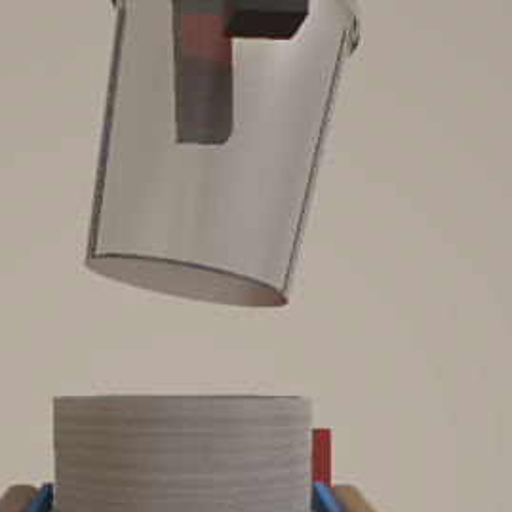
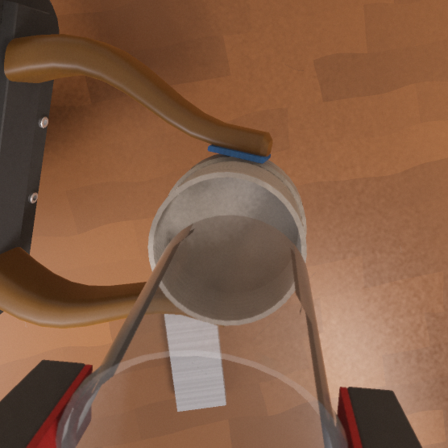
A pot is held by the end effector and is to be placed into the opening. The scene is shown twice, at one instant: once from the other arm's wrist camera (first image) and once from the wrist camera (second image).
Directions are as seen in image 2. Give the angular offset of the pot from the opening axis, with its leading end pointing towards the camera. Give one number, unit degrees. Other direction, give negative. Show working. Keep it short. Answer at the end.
Leading end at [232, 284]
30 mm back along its center line: [217, 372]
If it were straight, that would be at [219, 347]
The difference has a component of 25.5 px away from the camera
At about 4.71 px/mm, that's 25.5 / 4.71 = 5.4 mm
Its back end leans asin(5.4 / 30) = 10° that way, so its leading end points towards the camera
=> 10
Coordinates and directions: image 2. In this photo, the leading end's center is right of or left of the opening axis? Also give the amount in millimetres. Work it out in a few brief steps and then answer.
Leading end at [232, 284], opening at [226, 250]
Gap along the axis ≈ 21.2 mm
Pushed straight in, it lands at [238, 255]
Its miss has a component of 13.0 px right
Scale that way ≈ 3.29 px/mm
Offset = 13.0 / 3.29 = 4.0 mm
=> right, 4.0 mm
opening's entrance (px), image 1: [182, 396]
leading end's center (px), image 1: [186, 284]
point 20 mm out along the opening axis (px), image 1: [182, 288]
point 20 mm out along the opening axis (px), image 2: [219, 276]
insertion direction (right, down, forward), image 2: [0.05, -0.14, 0.99]
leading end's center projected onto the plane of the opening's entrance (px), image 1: [186, 396]
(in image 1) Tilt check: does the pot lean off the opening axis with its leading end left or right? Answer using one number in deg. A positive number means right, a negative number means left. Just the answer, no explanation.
-10
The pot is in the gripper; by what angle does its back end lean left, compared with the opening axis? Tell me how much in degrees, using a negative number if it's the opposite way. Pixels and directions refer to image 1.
-10
